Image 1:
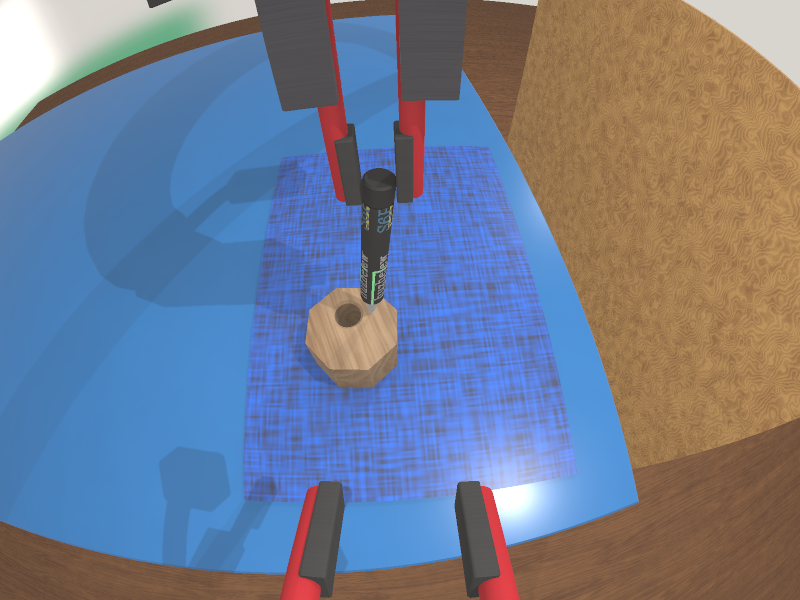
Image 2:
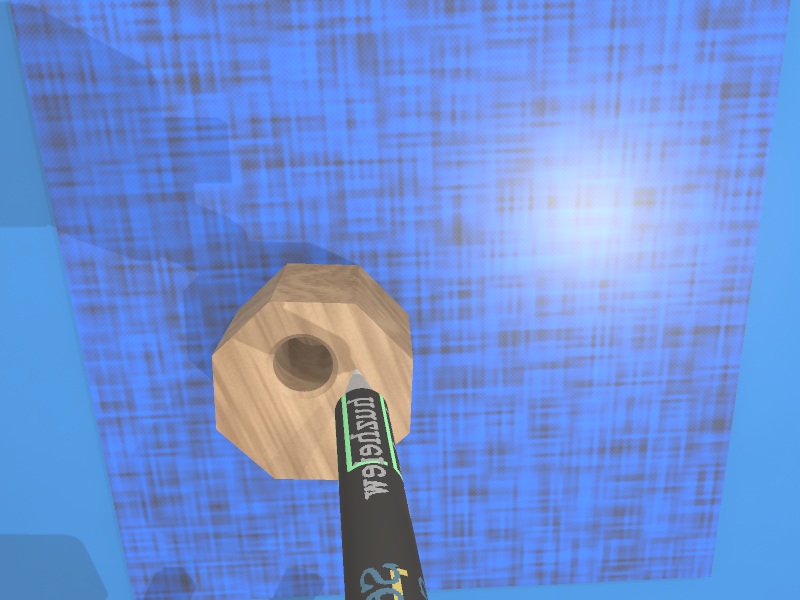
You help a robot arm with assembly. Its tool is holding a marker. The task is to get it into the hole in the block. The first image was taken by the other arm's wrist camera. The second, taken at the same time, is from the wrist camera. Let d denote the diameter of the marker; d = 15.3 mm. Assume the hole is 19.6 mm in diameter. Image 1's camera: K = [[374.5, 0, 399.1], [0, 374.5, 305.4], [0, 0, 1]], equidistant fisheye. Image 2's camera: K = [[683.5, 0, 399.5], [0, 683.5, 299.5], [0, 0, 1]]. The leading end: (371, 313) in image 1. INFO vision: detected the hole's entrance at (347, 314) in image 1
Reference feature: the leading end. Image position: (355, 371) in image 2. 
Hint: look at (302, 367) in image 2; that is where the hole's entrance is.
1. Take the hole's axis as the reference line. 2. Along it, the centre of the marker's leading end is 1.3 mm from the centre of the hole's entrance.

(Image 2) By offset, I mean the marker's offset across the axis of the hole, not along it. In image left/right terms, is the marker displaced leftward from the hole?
No

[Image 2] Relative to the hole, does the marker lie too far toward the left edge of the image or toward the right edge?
It lies too far toward the right edge.

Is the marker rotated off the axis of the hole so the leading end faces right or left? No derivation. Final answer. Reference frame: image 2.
left

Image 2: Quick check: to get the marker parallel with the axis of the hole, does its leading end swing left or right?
right

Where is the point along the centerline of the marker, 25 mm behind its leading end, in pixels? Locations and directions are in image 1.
(372, 296)

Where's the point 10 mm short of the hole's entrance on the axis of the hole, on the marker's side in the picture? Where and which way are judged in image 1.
(345, 307)

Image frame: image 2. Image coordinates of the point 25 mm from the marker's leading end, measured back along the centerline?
(360, 408)

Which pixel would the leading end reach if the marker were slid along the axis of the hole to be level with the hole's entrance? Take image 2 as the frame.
(356, 369)

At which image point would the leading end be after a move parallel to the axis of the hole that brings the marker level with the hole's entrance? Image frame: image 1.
(371, 314)

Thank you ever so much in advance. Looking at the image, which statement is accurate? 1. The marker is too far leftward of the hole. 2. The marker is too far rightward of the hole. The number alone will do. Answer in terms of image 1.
2

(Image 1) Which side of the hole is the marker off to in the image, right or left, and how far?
Right, 16.8 mm
